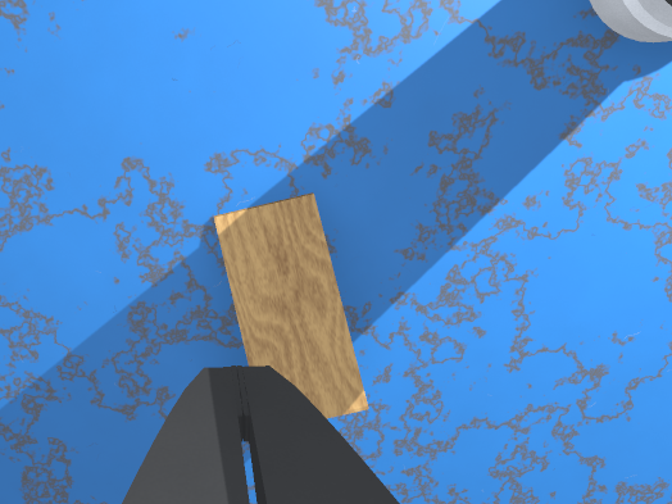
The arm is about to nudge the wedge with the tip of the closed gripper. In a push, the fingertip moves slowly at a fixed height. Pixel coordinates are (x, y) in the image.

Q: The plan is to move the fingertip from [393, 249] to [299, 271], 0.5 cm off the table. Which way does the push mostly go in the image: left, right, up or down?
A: left

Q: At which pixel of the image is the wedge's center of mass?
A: [292, 329]

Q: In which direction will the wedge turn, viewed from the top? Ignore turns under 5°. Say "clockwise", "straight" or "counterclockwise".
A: counterclockwise
